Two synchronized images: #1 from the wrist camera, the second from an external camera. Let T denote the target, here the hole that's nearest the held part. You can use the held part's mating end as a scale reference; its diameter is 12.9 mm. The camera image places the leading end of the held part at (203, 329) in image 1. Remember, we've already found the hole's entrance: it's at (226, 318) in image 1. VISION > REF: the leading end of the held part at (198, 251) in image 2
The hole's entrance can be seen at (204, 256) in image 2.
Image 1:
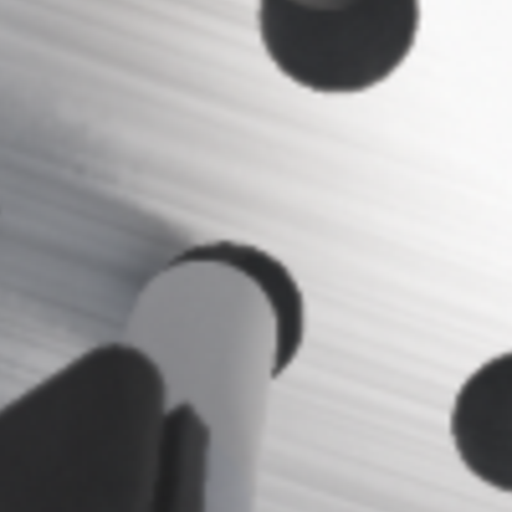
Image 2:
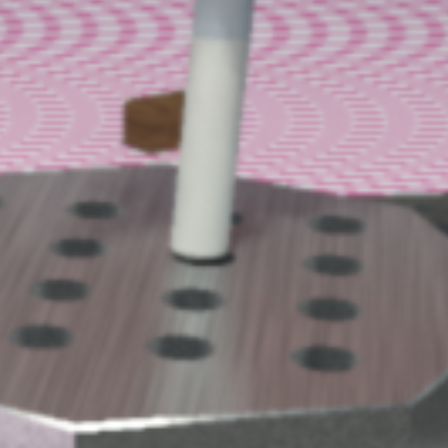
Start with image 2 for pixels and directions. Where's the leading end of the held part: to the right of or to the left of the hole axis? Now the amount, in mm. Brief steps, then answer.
Leading end at (198, 251), hole at (204, 256)
Gap along the axis ≈ 0.5 mm
Pushed straight in, it lands at (198, 253)
Its miss has a component of 6.2 px to the left
Scale that way ≈ 4.46 px/mm
Offset = 6.2 / 4.46 = 1.4 mm
Answer: Left, 1.4 mm
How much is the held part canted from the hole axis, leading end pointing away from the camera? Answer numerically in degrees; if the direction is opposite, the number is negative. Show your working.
If it were straight, the held part would be seen about 71° from end-on
It's seen about 74° from end-on
Its rear end leans 74 - 71 = 3° further from the camera, so its leading end points nearer to the camera
Answer: -3
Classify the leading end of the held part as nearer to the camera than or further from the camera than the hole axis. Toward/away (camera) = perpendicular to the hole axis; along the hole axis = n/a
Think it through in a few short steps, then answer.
Image 2: leading end at (198, 251), hole at (204, 256)
Image 1: leading end at (203, 329), hole at (226, 318)
Let g be the gap along the axis, d the offset away from image 2's camera, and s the offset to the right in image 2
s ≈ -1.4 mm
In image 2 it looks 1.0 mm out along the axis: 0.94 g + 0.33 d = 1.0
In image 1 it looks -1.9 mm across the axis (right is positive): -0.98 d + 0.21 s = -1.9
Solving: g = 0.5 mm, d = 1.6 mm
Answer: Further
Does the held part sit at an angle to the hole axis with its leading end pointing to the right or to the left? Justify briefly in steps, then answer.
Leading end at (198, 251)
50 mm back along its center line: (221, 33)
If it were straight, that would be at (211, 35)
The difference has a component of 9.3 px to the right
At about 4.63 px/mm, that's 9.3 / 4.63 = 2.0 mm
Its rear end leans asin(2.0 / 50) = 2° that way, so its leading end points to the left
Answer: Left
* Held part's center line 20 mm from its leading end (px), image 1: (187, 391)
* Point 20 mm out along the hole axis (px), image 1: (221, 392)
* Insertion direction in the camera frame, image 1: [-0.04, -0.25, 0.97]
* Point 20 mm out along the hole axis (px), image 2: (209, 172)
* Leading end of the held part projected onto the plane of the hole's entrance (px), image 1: (204, 327)
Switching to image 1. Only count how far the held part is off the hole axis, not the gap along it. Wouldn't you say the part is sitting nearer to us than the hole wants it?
No
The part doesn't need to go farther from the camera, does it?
No, it doesn't.
